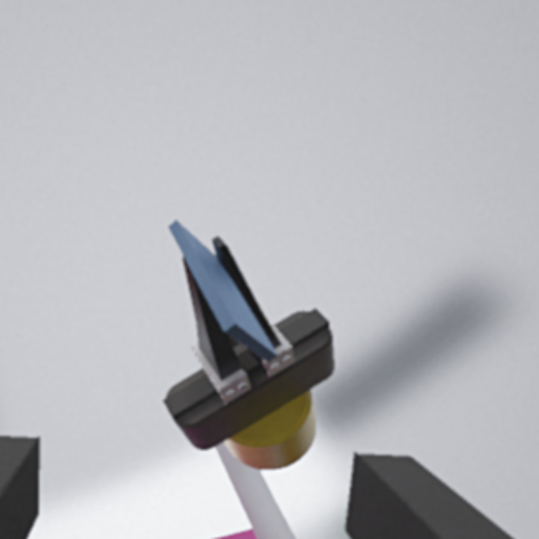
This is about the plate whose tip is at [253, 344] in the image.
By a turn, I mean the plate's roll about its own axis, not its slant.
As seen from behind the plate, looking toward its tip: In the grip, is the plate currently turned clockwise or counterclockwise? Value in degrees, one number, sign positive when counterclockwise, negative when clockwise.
-19.9
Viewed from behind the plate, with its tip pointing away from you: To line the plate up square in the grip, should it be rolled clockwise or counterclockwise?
Counterclockwise
